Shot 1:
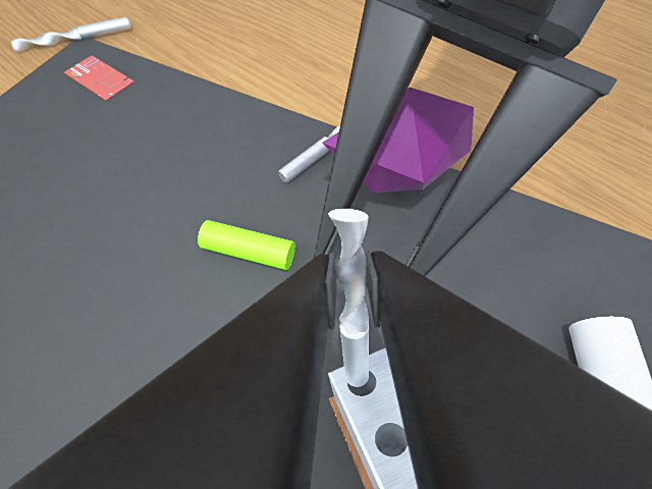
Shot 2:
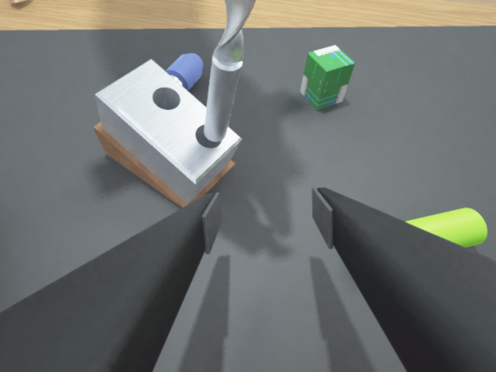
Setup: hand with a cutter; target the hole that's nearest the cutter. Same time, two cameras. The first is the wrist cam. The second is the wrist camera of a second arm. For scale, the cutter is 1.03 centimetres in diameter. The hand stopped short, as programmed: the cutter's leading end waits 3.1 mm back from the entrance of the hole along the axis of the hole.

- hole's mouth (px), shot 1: [361, 382]
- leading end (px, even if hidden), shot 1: [357, 376]
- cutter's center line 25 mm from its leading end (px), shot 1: [355, 349]
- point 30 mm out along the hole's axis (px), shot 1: [355, 343]
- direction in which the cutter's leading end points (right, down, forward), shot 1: [0.08, 0.67, 0.74]
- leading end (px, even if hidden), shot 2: [214, 133]
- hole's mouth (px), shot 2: [209, 135]
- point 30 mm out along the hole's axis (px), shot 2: [223, 95]
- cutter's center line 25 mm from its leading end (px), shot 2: [221, 96]
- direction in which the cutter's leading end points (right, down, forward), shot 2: [-0.19, 0.44, 0.88]
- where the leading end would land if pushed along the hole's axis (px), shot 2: [213, 137]
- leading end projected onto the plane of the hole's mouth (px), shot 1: [357, 379]
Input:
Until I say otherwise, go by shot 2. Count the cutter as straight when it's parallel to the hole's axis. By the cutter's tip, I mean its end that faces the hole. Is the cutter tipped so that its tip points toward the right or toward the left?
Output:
Its tip points toward the right.
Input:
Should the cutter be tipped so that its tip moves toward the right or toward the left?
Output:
Its tip should move toward the left.
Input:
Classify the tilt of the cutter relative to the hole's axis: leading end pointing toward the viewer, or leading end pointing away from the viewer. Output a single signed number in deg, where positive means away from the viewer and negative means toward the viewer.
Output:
-2
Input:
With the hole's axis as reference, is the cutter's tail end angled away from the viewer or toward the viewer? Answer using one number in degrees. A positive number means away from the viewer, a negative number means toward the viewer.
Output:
2
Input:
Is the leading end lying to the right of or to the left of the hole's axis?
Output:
right
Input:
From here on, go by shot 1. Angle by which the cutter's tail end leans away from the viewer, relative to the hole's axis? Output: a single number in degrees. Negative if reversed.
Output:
-6
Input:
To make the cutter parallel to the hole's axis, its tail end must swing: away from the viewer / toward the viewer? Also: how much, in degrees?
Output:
away, 6°
